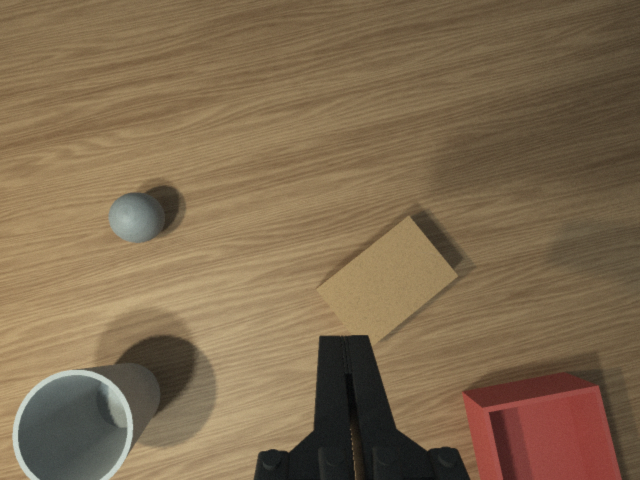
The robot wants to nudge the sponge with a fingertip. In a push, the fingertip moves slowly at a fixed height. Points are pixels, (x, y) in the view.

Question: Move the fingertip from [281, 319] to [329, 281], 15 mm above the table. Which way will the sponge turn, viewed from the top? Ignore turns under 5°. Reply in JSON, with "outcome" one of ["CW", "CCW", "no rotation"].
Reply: {"outcome": "CW"}
